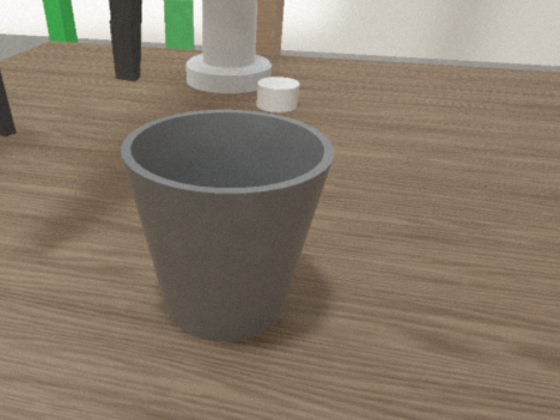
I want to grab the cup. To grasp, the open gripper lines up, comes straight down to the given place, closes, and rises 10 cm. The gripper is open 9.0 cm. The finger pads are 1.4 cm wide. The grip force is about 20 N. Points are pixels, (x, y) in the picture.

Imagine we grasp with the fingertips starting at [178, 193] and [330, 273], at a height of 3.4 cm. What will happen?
It's held firmly, and lifts cleanly.
